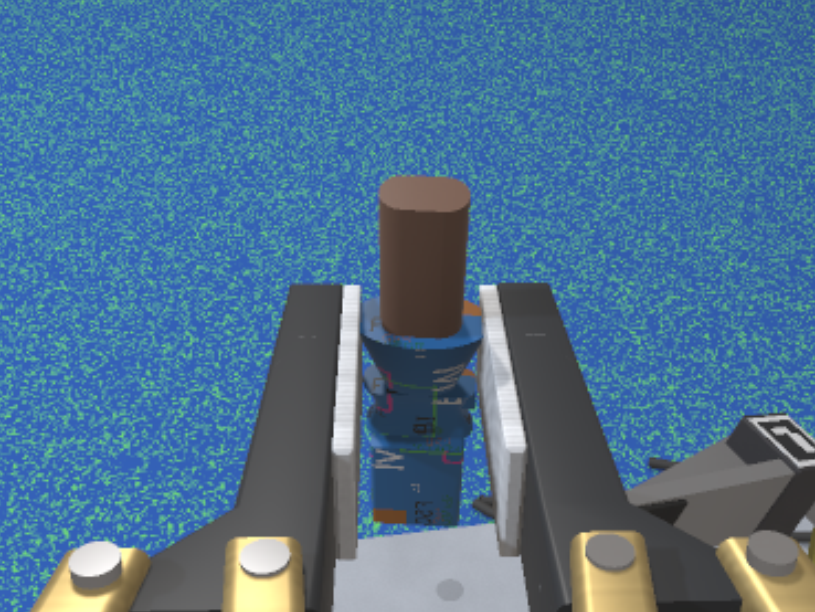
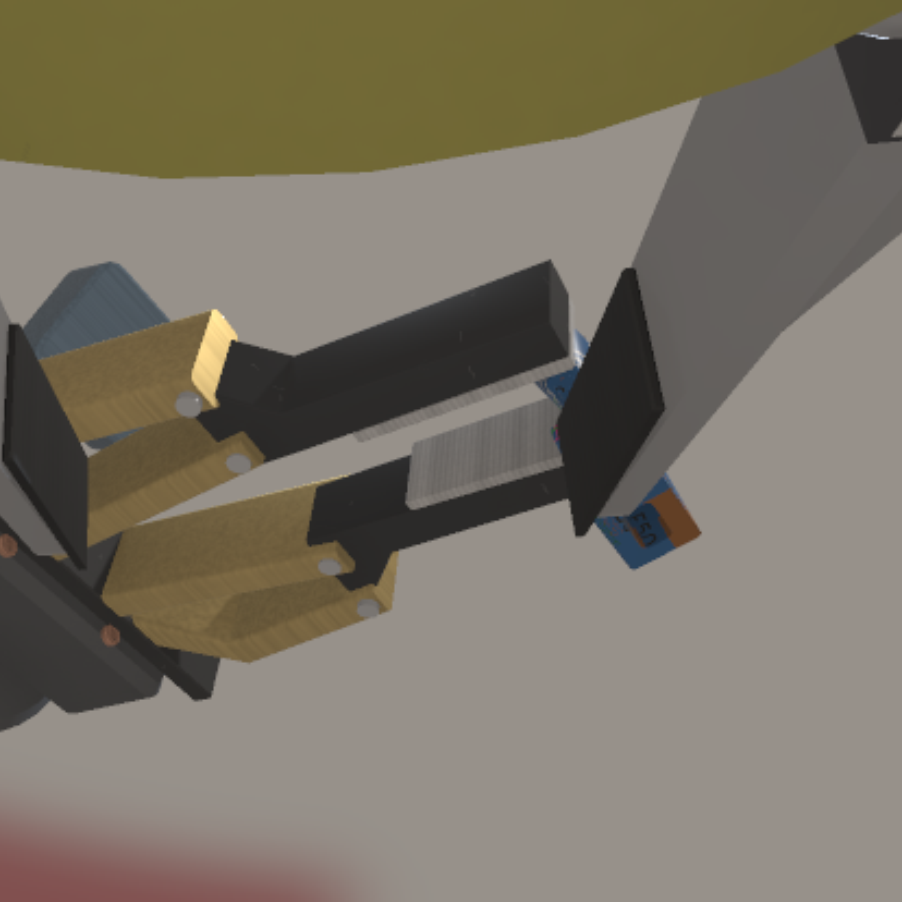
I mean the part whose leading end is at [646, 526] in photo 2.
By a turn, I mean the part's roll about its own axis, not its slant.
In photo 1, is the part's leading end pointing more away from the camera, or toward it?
away
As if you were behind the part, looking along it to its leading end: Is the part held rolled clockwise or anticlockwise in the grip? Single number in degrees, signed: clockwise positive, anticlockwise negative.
4.7
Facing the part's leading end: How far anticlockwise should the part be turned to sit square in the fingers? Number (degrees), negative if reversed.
-4.7
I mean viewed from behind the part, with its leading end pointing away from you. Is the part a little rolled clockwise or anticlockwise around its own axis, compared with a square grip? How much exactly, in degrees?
4.7 deg clockwise
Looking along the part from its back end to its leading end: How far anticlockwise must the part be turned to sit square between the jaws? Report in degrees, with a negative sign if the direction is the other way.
4.7
